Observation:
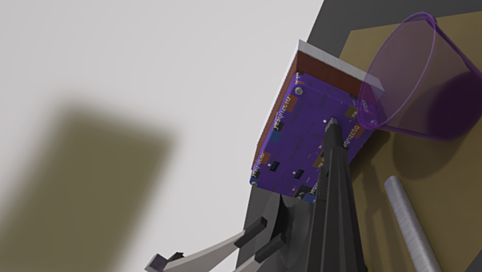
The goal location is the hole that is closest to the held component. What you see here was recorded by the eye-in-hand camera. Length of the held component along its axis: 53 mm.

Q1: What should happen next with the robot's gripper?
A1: It's lined up and straight, so slide it straight in.

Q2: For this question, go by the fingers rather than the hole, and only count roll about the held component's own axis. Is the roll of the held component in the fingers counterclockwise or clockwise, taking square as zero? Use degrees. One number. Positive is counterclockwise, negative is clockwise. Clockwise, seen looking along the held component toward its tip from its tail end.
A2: -4.8

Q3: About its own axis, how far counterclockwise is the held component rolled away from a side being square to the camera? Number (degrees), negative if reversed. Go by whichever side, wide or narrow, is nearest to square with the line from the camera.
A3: -32.5

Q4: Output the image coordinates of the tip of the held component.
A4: [330, 123]

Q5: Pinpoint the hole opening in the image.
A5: [330, 123]

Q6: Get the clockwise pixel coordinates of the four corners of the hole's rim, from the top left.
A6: [331, 116], [337, 118], [329, 130], [324, 128]

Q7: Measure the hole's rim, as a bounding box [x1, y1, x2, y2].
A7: [324, 116, 337, 130]

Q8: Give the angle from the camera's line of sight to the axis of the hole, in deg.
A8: 34.2

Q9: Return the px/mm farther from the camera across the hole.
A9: 1.0

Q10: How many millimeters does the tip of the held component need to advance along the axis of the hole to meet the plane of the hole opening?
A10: 0.2 mm

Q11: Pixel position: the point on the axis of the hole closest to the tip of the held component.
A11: [330, 123]

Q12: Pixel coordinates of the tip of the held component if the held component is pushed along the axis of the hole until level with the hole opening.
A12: [330, 123]
